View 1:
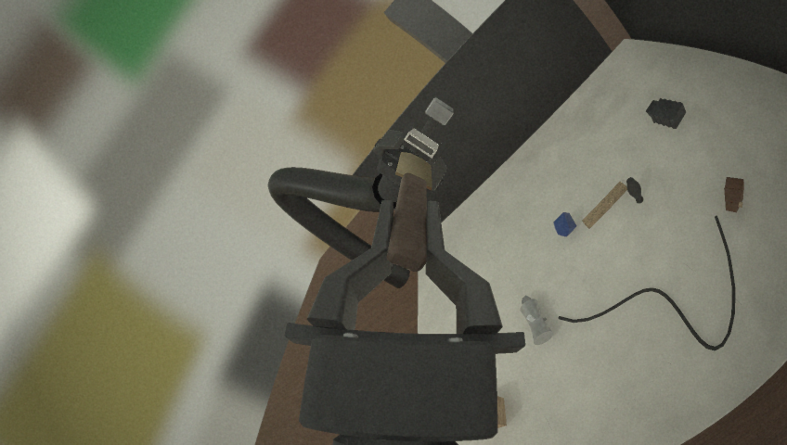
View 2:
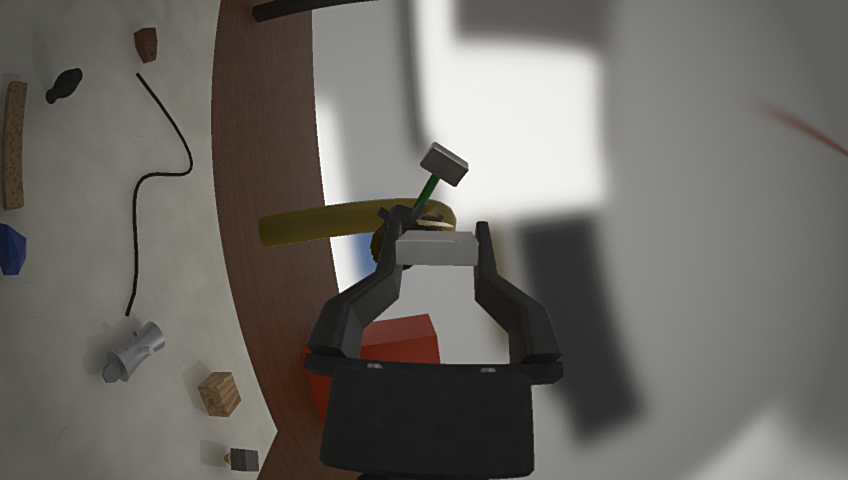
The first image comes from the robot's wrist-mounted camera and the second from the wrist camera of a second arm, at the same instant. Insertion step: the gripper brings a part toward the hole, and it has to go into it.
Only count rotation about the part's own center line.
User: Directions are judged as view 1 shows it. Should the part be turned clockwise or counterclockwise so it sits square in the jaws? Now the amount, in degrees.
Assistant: 25 degrees counterclockwise

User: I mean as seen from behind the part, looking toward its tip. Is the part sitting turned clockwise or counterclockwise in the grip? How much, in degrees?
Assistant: 25 degrees clockwise

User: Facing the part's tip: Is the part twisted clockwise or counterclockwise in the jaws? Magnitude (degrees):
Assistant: 25 degrees counterclockwise

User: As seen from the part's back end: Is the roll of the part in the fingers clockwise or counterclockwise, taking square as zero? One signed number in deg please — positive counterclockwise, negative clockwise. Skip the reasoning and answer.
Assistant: -25
